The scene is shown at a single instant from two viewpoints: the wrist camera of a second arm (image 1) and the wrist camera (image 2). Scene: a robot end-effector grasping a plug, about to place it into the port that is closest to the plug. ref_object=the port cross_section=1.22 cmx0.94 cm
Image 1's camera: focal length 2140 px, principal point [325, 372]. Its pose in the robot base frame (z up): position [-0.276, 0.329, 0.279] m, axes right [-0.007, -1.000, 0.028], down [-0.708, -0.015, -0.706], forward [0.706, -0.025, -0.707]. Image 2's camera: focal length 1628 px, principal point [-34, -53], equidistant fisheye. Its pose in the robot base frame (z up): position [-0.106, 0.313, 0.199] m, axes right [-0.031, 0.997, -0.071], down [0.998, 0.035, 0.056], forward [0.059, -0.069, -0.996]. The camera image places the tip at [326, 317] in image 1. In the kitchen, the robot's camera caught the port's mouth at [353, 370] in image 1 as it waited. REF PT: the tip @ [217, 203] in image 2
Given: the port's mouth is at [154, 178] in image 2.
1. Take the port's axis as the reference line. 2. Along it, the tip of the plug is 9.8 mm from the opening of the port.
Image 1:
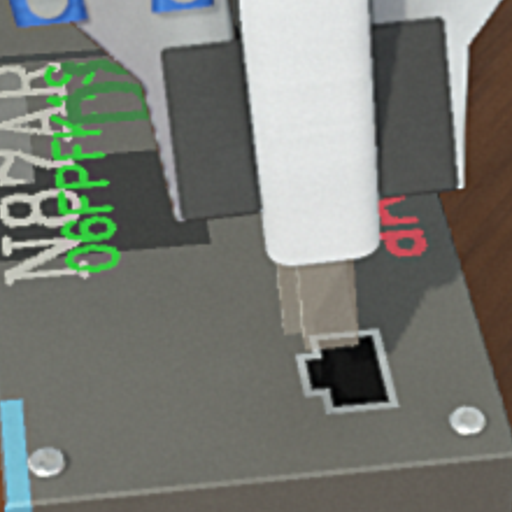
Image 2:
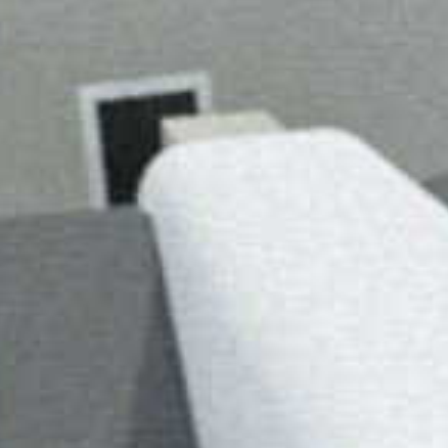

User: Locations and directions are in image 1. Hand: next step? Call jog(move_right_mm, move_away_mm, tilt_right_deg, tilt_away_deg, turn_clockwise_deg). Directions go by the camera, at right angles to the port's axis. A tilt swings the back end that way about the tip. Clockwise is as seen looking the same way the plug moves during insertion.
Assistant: jog(3.6, 0.6, 5, -1, -3)
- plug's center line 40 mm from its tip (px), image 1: [306, 51]
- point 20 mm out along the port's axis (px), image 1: [359, 253]
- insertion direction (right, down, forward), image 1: [-0.03, 0.71, 0.71]
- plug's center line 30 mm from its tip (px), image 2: [321, 351]
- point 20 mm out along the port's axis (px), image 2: [169, 246]
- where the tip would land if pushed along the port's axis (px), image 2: [206, 173]
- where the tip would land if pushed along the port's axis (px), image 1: [324, 373]
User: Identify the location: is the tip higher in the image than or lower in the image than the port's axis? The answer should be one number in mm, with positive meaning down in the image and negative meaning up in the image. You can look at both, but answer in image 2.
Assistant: 0
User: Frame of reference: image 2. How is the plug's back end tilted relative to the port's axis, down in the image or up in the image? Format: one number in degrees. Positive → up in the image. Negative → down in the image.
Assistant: -1
